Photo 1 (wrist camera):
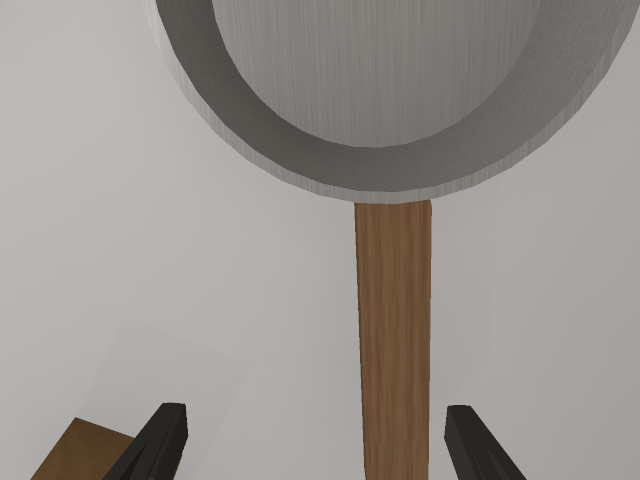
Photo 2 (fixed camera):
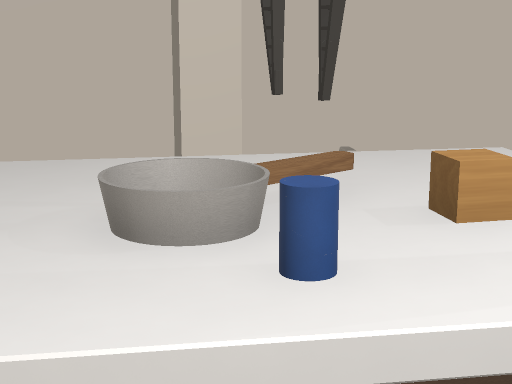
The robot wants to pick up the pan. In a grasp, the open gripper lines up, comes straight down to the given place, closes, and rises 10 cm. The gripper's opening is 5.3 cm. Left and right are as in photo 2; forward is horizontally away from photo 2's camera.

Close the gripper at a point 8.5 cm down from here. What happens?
A finger hits the pan on the way in.
